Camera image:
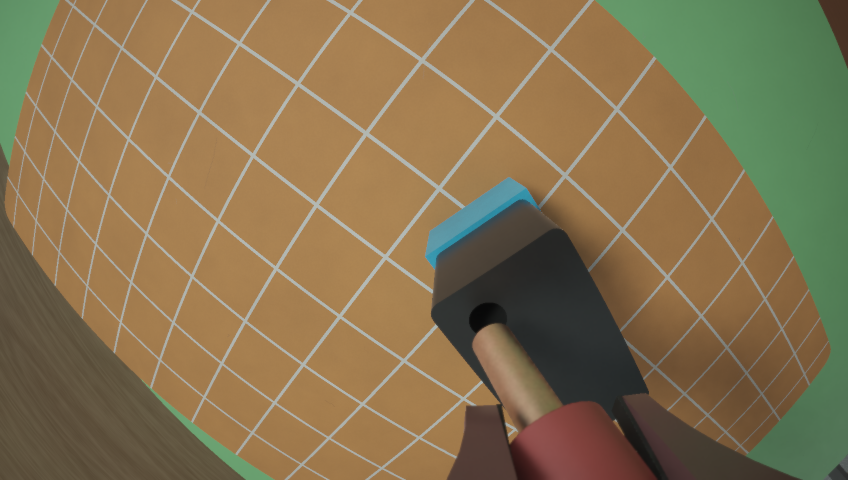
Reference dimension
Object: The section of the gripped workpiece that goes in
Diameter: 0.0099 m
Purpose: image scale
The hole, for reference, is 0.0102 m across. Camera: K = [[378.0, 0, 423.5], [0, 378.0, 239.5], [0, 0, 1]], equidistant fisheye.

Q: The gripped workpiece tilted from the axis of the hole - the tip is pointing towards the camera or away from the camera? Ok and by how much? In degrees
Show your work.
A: If it were straight, the gripped workpiece would be seen about 31° from end-on
It's seen about 45° from end-on
Its rear end leans 45 - 31 = 14° away from the camera, so its tip points towards the camera
Final answer: towards, 14 degrees
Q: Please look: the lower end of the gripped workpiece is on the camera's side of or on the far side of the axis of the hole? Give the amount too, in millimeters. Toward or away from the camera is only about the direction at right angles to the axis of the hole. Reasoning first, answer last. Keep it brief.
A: Tip at (490, 337), hole at (488, 319)
Gap along the axis ≈ 10.3 mm
Pushed straight in, it lands at (486, 317)
Its miss has a component of 2.4 px towards the camera
Scale that way ≈ 3.33 px/mm
Offset = 2.4 / 3.33 = 0.7 mm
Final answer: camera's side, 0.7 mm
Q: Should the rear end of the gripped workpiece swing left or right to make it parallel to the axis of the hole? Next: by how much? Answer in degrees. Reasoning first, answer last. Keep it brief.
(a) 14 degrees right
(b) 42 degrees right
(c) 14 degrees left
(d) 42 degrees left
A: Tip at (490, 337)
30 mm back along its center line: (548, 431)
If it were straight, that would be at (505, 422)
The difference has a component of 41.9 px right
At about 5.64 px/mm, that's 41.9 / 5.64 = 7.4 mm
Its rear end leans asin(7.4 / 30) = 14° that way, so its tip points left
Final answer: c
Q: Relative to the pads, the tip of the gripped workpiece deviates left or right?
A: left
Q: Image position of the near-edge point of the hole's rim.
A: (484, 302)
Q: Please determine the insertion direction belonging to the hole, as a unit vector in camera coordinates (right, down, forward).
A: [0.06, -0.26, 0.96]
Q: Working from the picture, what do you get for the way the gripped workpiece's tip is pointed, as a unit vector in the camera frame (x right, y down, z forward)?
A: [-0.24, -0.40, 0.89]
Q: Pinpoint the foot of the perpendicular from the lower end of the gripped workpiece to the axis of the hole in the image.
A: (492, 339)
